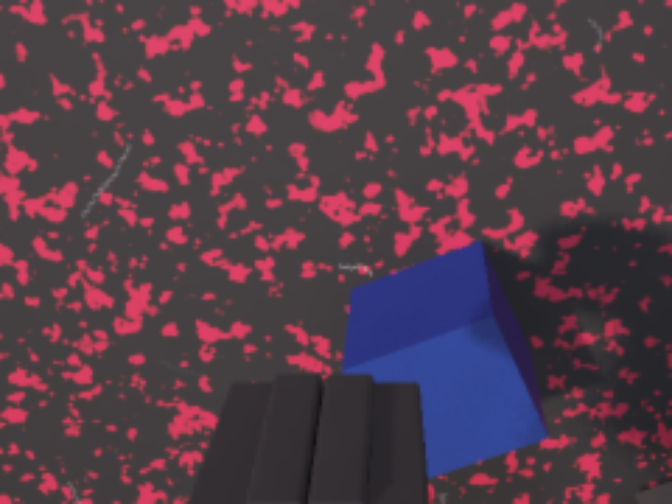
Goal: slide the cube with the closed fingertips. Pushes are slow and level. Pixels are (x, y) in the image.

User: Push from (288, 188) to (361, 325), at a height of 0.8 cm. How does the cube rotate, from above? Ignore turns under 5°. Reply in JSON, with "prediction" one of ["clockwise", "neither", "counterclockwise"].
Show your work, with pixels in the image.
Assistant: In the image, it goes mostly down.
The center of mass is at (444, 359). Projected to the push's height, it's at (443, 340).
The push's line passes left of the center of mass.
Pushing down, left of the center of mass, turns it counterclockwise.
Answer: {"prediction": "counterclockwise"}
